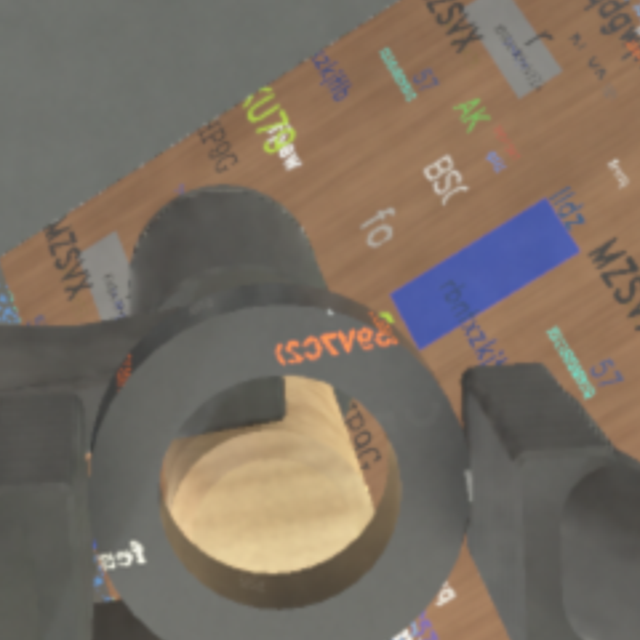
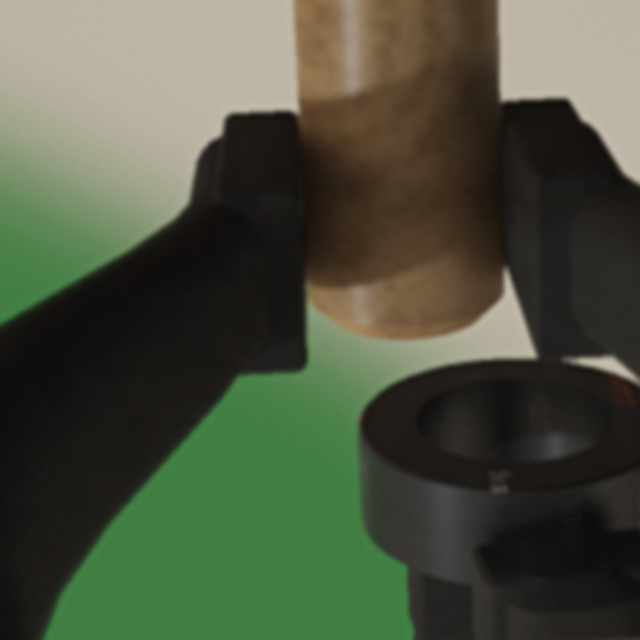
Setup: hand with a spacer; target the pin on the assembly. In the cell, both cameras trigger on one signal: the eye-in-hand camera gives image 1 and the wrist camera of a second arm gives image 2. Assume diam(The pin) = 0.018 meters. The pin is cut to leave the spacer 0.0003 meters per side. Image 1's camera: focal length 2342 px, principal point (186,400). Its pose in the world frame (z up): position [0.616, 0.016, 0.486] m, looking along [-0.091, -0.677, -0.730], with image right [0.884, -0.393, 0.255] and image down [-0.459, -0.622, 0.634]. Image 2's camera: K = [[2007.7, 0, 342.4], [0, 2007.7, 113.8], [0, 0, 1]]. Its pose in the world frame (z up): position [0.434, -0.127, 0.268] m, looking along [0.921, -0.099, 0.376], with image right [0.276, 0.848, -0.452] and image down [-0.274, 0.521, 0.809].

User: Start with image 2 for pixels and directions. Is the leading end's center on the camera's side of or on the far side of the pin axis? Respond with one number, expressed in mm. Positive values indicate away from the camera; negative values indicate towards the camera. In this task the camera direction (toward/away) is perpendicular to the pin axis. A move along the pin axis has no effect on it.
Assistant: 1.7
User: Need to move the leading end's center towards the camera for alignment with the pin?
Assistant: Yes
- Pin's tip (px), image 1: (273,537)
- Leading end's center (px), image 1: (273,462)
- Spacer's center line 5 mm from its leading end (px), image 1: (276,478)
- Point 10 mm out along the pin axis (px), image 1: (280,572)
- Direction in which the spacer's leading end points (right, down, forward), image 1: [-0.02, -0.23, 0.97]
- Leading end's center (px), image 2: (514,417)
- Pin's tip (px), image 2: (406,311)
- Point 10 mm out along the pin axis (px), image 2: (410,411)
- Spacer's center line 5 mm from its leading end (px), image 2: (515,466)
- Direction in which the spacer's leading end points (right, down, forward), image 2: [-0.04, -0.96, -0.27]
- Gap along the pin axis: 11.6 mm
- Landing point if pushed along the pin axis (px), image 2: (512,301)
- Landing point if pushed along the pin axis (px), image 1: (265,427)
